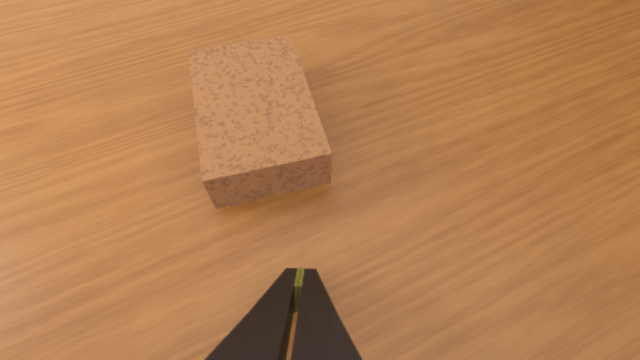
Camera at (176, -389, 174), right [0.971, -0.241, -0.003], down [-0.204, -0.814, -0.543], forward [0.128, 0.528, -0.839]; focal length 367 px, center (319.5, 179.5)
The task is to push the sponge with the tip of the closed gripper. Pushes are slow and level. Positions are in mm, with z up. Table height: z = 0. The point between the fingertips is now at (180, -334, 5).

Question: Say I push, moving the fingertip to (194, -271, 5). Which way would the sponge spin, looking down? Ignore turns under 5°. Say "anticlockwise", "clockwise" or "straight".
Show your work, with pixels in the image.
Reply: The push goes from (301, 279) to (300, 165).
In the image, it goes mostly up.
The center of mass is at (256, 114). Projected to the push's height, it's at (258, 123).
The push's line passes right of the center of mass.
Pushing up, right of the center of mass, turns it counterclockwise.
Answer: anticlockwise
